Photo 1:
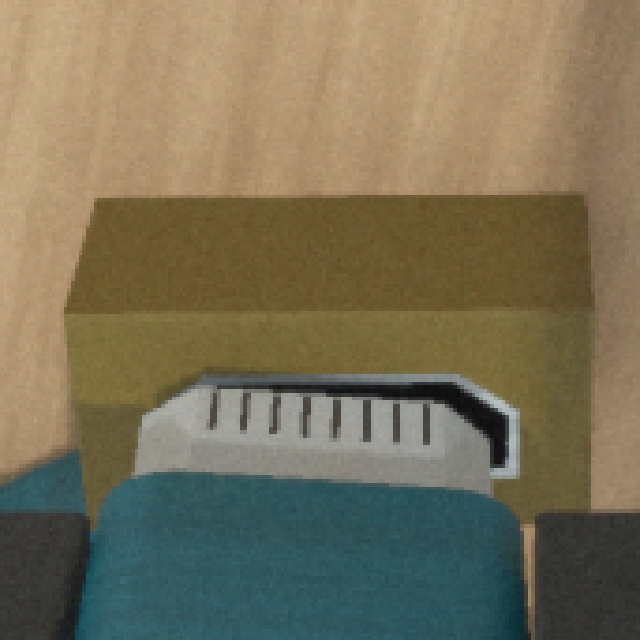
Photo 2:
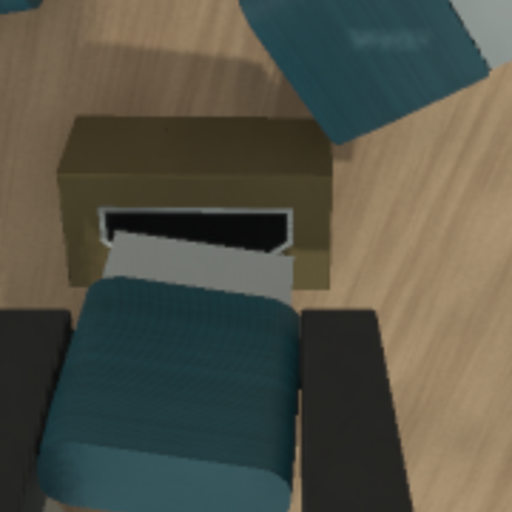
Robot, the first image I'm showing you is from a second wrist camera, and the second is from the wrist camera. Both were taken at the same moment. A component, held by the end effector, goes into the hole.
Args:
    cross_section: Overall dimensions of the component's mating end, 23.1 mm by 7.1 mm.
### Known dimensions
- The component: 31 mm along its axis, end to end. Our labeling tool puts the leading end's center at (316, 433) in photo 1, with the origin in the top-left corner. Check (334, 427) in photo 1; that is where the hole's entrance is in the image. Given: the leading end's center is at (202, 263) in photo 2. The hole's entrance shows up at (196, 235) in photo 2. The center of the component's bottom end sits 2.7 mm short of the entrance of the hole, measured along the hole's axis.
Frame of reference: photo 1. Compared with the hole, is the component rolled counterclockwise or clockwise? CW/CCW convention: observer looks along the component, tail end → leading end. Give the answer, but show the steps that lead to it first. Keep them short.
Across its leading end, its midline runs from (142, 421) to (487, 444)
Matched to the hole, that would run from (143, 440) to (489, 426)
So it's rolled about 8° clockwise
Answer: clockwise
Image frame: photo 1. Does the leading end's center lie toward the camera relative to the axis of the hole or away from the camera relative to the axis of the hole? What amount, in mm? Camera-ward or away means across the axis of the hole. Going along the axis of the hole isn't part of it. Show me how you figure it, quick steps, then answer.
Photo 1: leading end at (316, 433), hole at (334, 427)
Photo 2: leading end at (202, 263), hole at (196, 235)
Let g be the gap along the axis, d the offset away from photo 1's camera, and s the offset to the right in photo 1
s ≈ -1.2 mm
In photo 1 it looks 0.5 mm out along the axis: 0.7 g + 0.71 d = 0.5
In photo 2 it looks 3.3 mm out along the axis: 0.69 g - 0.73 d + 0.02 s = 3.3
Solving: g = 2.7 mm, d = -2.0 mm
Answer: toward, 2.0 mm
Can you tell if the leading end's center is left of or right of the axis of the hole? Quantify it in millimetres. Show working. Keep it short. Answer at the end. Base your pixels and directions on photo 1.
Leading end at (316, 433), hole at (334, 427)
Gap along the axis ≈ 2.7 mm
Pushed straight in, it lands at (319, 403)
Its miss has a component of 16.9 px left
Scale that way ≈ 14.63 px/mm
Offset = 16.9 / 14.63 = 1.2 mm
Answer: left, 1.2 mm
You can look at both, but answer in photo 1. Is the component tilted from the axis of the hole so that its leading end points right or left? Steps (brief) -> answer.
Leading end at (316, 433)
10 mm back along its center line: (310, 553)
If it were straight, that would be at (304, 553)
The difference has a component of 5.8 px right
At about 16.14 px/mm, that's 5.8 / 16.14 = 0.4 mm
Its tail end leans asin(0.4 / 10) = 2° that way, so its leading end points left
Answer: left
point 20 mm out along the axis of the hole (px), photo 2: (179, 362)
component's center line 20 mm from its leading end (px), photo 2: (179, 396)
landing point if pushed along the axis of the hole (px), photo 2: (204, 247)
